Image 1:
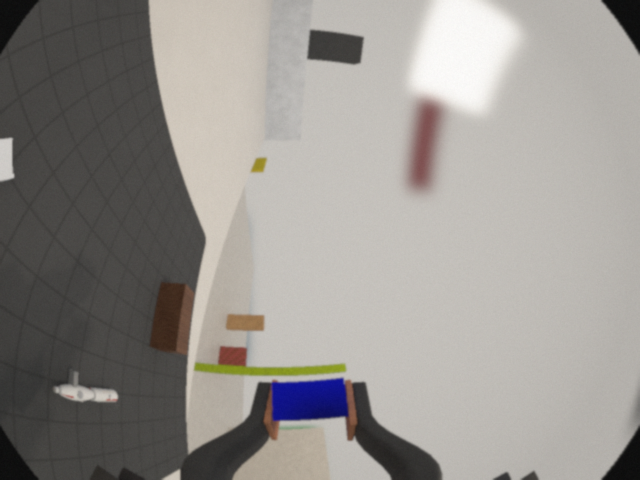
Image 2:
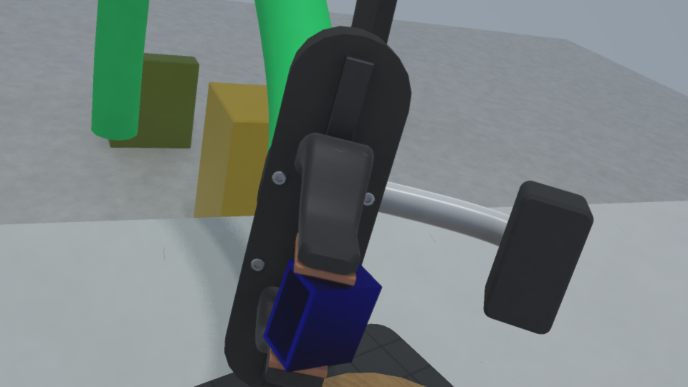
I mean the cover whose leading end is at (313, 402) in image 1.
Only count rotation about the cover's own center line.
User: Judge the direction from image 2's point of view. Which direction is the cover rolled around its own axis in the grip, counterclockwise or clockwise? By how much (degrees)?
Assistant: 4° clockwise
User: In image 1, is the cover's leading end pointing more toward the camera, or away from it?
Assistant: Away
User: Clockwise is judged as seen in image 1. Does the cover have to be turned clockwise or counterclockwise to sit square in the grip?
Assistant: Clockwise
